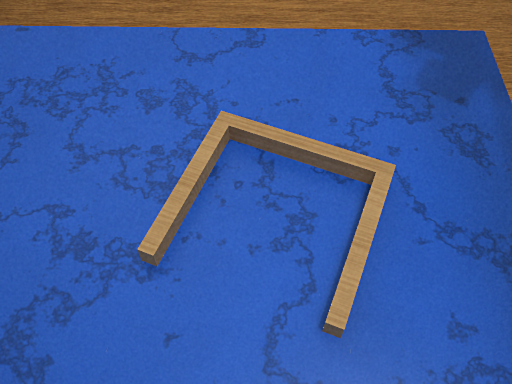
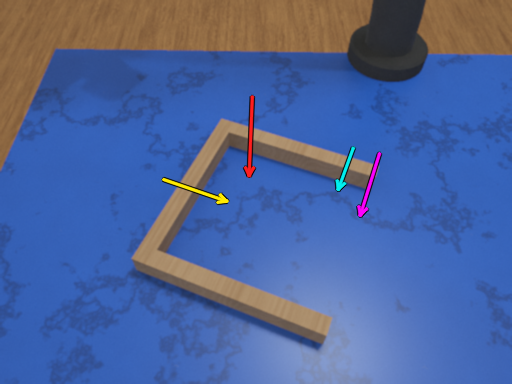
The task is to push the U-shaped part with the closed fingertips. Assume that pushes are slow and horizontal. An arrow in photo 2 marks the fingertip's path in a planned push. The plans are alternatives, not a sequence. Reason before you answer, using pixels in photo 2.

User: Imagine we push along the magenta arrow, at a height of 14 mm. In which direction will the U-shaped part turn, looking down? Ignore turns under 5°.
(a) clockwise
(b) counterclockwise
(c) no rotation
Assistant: Center of mass: (241, 206)
Path: (379, 153) to (360, 215)
Looking along the push, its line passes 97 mm left of the center of mass.
Pushing on the left turns it clockwise.
Answer: a

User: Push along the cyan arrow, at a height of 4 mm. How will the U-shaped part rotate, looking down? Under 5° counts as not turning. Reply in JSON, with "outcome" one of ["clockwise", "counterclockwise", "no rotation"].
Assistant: Center of mass: (241, 206)
Path: (353, 148) to (338, 189)
Looking along the push, its line passes 72 mm left of the center of mass.
Pushing on the left turns it clockwise.
Answer: {"outcome": "clockwise"}
